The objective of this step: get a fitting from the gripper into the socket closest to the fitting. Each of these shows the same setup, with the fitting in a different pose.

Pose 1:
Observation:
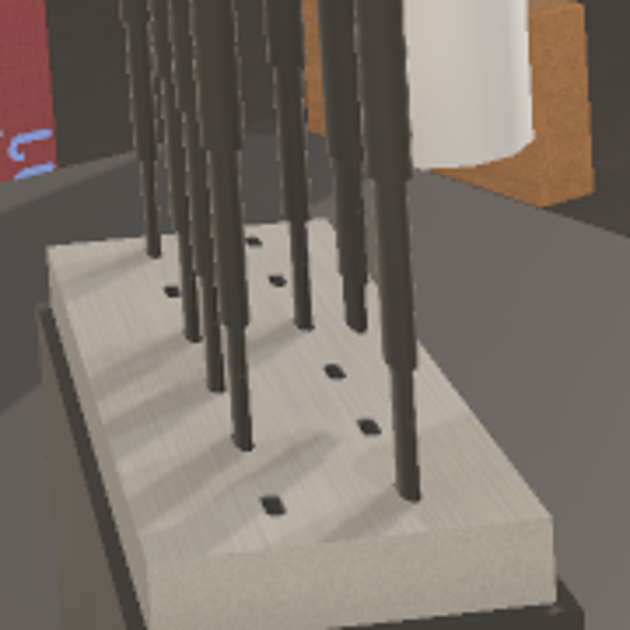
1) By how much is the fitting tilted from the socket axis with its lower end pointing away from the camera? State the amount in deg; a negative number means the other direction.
0

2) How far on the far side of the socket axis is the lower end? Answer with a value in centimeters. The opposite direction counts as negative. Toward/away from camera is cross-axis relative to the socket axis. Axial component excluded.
0.4

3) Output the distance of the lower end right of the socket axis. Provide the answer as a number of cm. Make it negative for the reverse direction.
-0.1

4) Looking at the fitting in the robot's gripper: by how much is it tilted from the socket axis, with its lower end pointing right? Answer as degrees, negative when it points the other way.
0
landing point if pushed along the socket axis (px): (362, 413)

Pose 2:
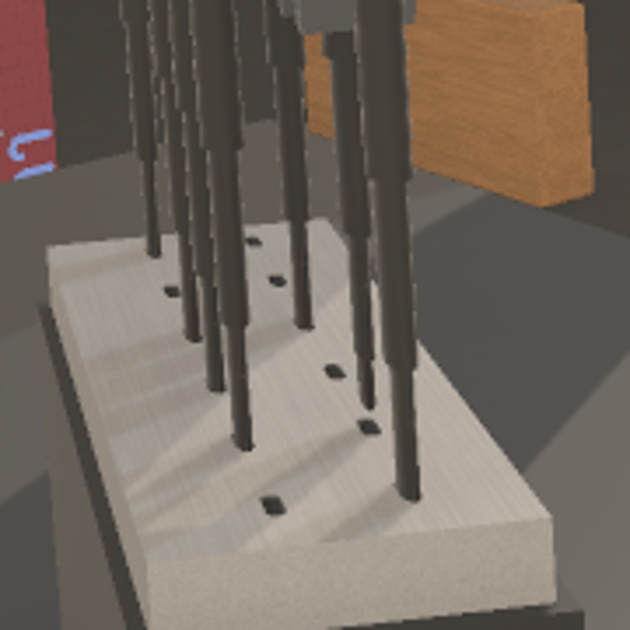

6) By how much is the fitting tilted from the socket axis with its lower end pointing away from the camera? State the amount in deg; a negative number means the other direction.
0

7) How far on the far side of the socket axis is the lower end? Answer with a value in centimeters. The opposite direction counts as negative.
0.0

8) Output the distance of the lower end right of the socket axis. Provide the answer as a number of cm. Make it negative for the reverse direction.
0.0

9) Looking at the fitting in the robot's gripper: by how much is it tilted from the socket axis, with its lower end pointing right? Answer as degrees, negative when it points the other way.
0
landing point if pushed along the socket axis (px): (368, 427)
